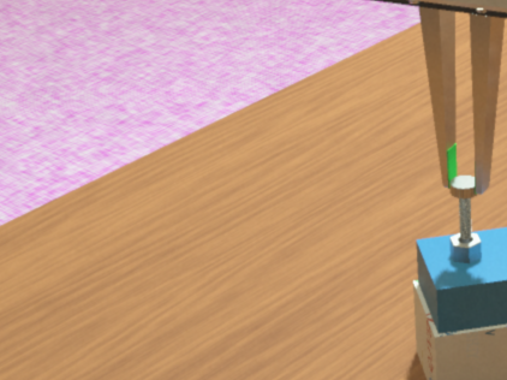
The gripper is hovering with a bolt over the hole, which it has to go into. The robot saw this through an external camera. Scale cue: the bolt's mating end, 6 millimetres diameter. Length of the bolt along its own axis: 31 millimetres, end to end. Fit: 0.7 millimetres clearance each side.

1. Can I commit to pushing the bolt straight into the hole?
Yes. It's lined up and straight, so slide it straight in.

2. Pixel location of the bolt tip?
(465, 236)

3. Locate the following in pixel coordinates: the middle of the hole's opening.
(465, 239)

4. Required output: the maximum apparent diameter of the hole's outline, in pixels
15 px

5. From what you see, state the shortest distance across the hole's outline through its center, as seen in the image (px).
7 px

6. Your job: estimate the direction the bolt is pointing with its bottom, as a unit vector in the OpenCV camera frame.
[0.07, 0.83, 0.55]

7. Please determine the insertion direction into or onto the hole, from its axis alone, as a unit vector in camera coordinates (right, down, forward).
[0.07, 0.83, 0.55]

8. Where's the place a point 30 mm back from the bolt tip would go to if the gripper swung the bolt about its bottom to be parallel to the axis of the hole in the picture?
(464, 183)

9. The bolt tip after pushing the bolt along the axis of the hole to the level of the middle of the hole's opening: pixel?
(465, 239)
